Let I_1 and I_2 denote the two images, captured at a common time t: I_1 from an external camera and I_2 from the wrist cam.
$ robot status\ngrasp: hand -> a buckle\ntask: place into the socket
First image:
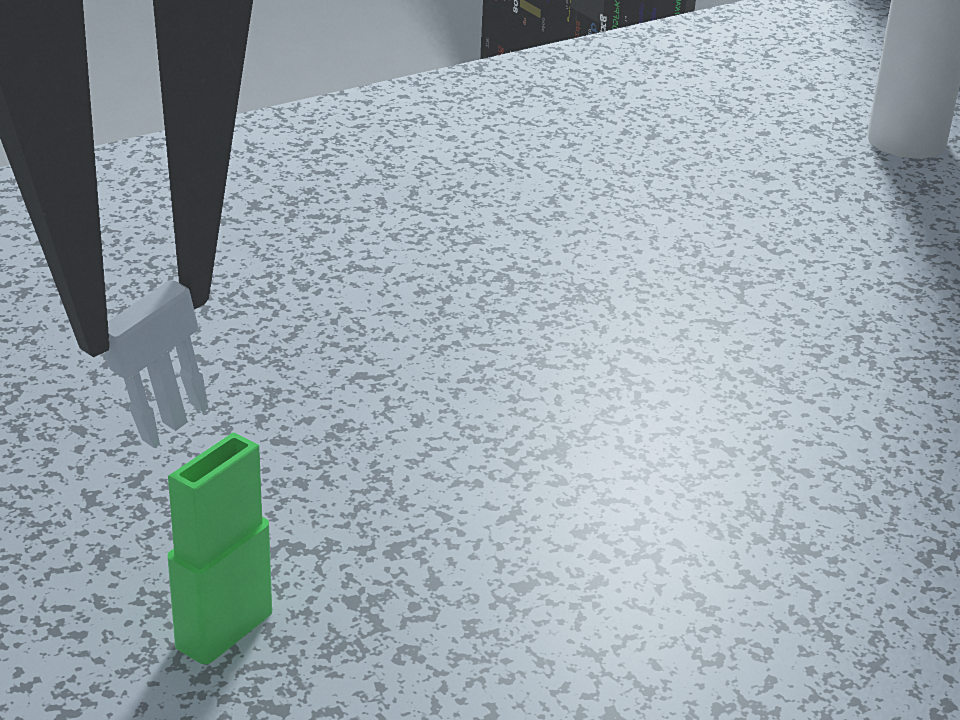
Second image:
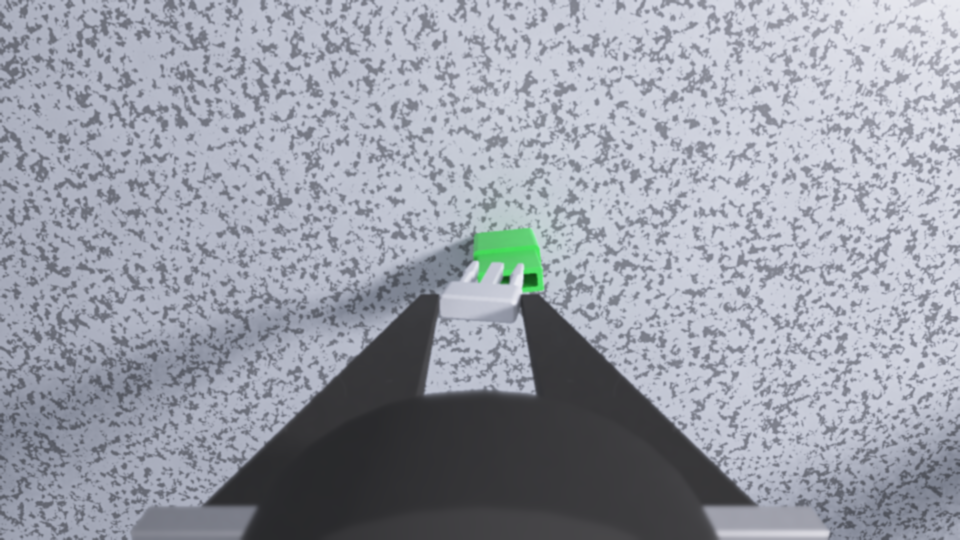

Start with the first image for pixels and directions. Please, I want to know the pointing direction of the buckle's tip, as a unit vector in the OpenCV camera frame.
[0.07, 0.73, 0.68]
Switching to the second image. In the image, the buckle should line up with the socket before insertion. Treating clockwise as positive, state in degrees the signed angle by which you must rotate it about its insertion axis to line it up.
-6°
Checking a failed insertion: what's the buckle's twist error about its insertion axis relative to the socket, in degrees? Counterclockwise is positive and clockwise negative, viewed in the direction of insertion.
-6°
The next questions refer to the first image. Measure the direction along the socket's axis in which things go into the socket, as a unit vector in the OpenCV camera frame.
[-0.04, 0.83, 0.55]
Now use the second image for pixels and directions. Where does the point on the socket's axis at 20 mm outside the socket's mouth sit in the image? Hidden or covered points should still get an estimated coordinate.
[513, 297]
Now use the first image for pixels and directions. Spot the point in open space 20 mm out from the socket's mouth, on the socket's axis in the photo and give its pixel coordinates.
[210, 403]
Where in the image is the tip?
[175, 423]
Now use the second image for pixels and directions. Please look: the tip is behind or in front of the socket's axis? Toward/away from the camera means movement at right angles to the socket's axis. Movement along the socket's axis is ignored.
in front
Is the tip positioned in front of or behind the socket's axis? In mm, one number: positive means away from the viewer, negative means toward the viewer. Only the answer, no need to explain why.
-10.1
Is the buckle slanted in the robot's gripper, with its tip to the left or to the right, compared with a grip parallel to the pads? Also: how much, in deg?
right, 11°
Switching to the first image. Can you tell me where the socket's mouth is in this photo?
[214, 459]
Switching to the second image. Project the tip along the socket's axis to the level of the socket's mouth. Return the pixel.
[497, 261]
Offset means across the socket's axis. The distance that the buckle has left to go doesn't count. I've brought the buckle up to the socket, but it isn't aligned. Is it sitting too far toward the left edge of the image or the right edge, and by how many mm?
The left edge, 4.6 mm
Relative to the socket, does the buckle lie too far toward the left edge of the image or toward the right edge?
It lies too far toward the left edge.
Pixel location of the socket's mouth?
[510, 282]
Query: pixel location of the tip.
[497, 269]
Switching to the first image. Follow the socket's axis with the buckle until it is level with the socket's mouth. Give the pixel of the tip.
[177, 454]
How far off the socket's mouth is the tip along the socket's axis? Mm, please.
11.3 mm
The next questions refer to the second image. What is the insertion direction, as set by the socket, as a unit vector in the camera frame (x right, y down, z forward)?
[0.00, -0.29, 0.96]
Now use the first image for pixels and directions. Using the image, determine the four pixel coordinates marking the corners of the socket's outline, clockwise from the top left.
[177, 474], [233, 437], [249, 445], [193, 483]
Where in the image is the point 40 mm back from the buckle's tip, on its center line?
[146, 320]
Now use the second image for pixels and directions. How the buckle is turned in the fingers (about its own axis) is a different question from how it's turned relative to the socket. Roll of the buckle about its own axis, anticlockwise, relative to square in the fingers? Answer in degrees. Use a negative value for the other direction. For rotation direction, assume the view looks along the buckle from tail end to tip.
0
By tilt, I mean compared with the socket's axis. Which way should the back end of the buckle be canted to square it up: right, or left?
It should be canted right.
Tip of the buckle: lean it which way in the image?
Left
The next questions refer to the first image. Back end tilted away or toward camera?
toward
